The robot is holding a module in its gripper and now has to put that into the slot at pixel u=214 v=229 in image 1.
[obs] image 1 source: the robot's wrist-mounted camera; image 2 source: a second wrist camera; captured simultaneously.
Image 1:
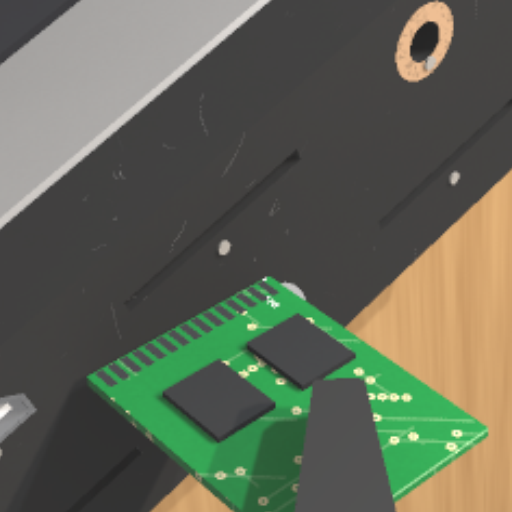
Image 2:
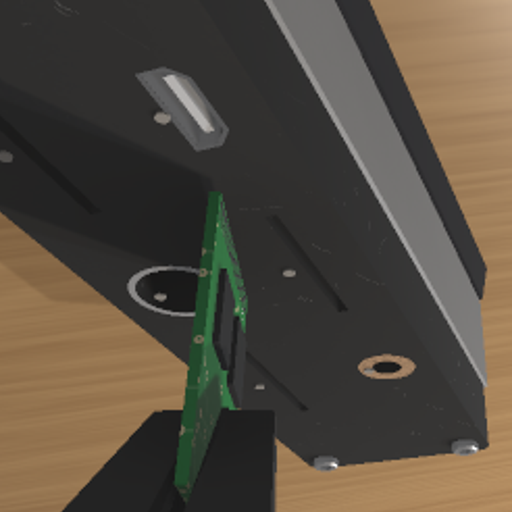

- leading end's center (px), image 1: (181, 327)
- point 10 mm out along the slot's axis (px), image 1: (263, 262)
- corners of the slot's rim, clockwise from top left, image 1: (124, 302), (297, 149), (300, 159), (129, 311)
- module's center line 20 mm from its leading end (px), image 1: (277, 401)
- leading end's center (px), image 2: (230, 249)
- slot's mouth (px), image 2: (310, 267)
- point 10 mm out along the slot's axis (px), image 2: (308, 321)
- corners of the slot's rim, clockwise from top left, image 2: (264, 217), (276, 214), (348, 310), (338, 312)
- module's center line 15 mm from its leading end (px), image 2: (221, 335)
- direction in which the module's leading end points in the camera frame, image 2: [0.00, -0.83, 0.56]
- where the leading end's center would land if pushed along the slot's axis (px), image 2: (230, 242)
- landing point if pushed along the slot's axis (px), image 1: (175, 323)

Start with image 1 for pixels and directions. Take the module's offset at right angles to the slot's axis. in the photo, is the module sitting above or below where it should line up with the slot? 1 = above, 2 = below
2

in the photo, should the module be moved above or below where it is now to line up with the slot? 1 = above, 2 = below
1

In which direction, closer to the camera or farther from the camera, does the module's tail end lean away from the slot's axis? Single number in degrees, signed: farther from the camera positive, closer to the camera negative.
0

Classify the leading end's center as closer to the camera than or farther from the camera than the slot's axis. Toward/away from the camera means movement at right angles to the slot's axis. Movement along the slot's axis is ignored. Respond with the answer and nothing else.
farther

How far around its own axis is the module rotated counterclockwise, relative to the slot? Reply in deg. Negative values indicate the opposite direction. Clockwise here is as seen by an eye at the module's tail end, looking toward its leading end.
-19
